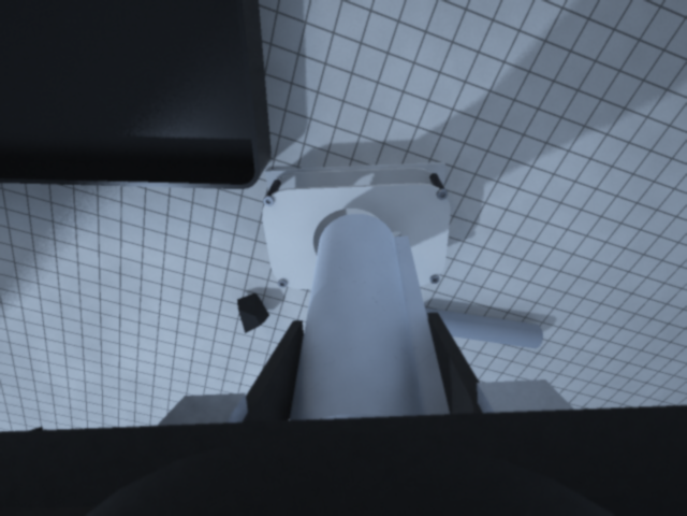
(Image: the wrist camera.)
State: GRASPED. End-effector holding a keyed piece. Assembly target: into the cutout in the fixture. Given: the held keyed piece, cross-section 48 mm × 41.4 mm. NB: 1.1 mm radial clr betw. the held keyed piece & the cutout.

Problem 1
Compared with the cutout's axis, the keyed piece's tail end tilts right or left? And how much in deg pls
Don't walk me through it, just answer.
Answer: 0°
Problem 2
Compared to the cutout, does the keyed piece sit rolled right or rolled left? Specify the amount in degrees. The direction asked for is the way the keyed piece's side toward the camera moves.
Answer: 3° left
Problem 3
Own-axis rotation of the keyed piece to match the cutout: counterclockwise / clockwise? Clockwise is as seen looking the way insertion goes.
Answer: Clockwise
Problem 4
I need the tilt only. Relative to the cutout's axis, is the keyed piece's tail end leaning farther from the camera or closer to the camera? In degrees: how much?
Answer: 0°
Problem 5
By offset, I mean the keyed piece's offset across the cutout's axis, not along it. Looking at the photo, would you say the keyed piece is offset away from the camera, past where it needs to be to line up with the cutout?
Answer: No
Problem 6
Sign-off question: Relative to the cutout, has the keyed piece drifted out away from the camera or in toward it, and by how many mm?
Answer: In toward the camera, 4 mm
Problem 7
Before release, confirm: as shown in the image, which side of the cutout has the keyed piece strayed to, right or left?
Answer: Right
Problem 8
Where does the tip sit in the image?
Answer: (357, 247)
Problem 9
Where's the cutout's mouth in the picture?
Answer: (351, 243)
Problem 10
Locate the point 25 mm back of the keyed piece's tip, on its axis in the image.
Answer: (357, 273)
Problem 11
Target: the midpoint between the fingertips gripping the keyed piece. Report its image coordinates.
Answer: (366, 340)
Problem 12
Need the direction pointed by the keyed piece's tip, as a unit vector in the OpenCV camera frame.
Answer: [0.03, -0.53, 0.85]
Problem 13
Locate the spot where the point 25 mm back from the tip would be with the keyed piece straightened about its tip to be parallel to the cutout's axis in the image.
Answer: (357, 273)
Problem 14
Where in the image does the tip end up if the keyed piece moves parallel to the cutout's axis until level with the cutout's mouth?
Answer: (357, 237)
